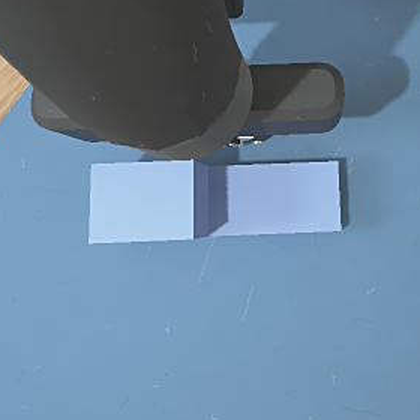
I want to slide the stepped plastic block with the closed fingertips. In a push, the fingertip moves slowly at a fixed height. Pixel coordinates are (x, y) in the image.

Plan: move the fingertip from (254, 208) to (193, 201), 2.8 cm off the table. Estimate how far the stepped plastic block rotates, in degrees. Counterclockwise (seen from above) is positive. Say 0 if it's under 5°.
0
